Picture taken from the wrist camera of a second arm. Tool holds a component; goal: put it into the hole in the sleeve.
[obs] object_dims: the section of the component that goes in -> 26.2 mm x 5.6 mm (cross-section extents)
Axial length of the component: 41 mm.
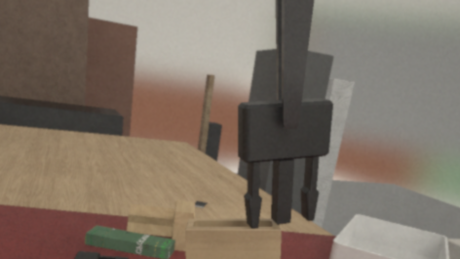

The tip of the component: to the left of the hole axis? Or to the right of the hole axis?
right
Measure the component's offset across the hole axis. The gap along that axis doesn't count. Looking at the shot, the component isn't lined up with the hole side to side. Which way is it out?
Right
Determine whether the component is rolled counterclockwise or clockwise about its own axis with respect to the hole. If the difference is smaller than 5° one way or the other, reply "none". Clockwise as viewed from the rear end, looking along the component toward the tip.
counterclockwise
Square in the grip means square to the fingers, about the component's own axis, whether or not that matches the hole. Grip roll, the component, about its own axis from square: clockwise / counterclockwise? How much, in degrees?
17.5° counterclockwise
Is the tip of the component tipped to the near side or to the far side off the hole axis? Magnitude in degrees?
5.4° to the far side
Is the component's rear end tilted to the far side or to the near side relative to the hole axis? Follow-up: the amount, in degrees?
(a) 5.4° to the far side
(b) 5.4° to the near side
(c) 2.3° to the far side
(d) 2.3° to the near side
b
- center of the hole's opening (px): (233, 223)
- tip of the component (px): (280, 221)
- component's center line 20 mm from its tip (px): (283, 166)
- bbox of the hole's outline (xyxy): [192, 220, 273, 227]
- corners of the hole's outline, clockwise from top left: (194, 220), (271, 220), (273, 227), (192, 226)
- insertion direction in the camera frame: [0.01, 0.96, 0.30]
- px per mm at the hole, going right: 2.8
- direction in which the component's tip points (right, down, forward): [0.01, 0.92, 0.39]
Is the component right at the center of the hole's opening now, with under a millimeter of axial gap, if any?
yes
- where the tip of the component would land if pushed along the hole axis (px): (280, 223)
